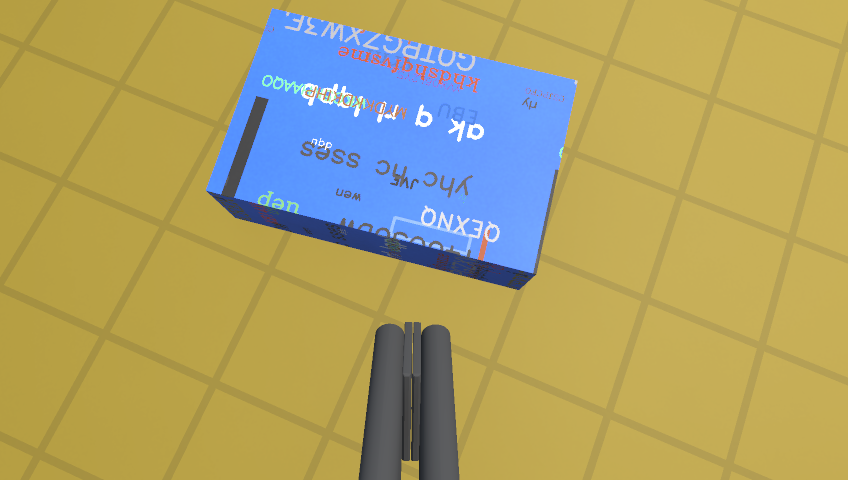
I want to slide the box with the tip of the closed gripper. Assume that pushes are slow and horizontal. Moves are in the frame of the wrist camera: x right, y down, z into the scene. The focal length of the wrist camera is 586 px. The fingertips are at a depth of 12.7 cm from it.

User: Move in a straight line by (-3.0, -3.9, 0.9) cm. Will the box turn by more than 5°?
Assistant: Yes

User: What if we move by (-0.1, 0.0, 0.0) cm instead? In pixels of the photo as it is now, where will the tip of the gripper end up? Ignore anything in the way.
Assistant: (407, 364)
